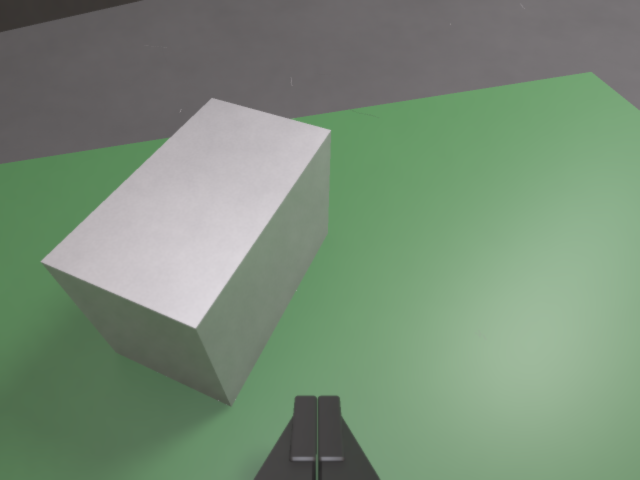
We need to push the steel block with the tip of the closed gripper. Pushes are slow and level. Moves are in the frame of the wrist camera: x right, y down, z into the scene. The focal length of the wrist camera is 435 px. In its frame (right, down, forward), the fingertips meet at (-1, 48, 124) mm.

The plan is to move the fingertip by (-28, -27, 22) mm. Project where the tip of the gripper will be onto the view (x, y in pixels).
(233, 301)

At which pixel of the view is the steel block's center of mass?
(221, 243)

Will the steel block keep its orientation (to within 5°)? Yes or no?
No

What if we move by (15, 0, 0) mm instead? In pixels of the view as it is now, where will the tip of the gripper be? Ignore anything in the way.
(370, 409)
